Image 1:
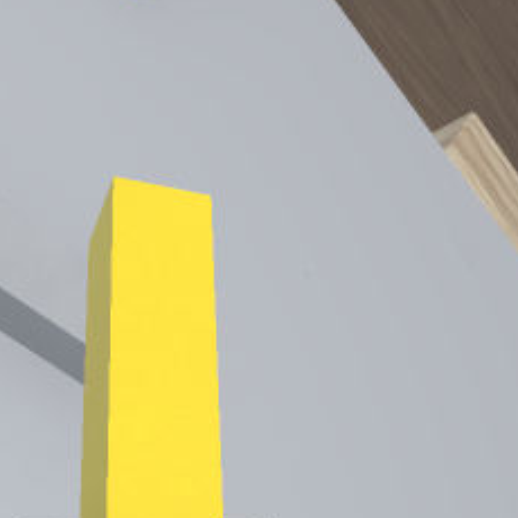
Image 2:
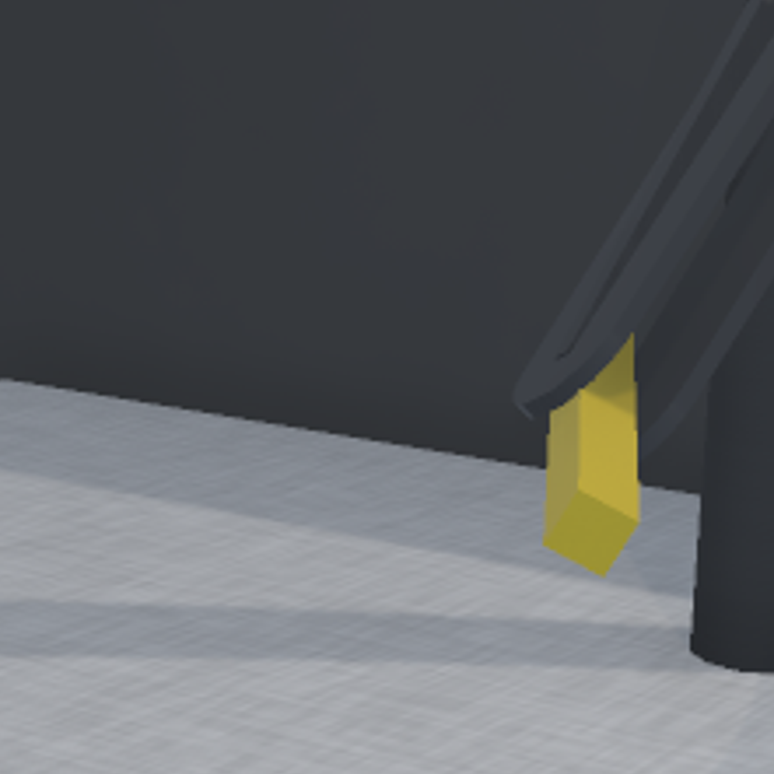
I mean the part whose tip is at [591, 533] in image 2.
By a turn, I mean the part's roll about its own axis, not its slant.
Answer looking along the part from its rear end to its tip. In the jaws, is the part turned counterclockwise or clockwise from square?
Clockwise
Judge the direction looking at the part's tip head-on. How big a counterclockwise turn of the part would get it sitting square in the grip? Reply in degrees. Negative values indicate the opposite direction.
-17
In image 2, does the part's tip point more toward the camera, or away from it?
Toward
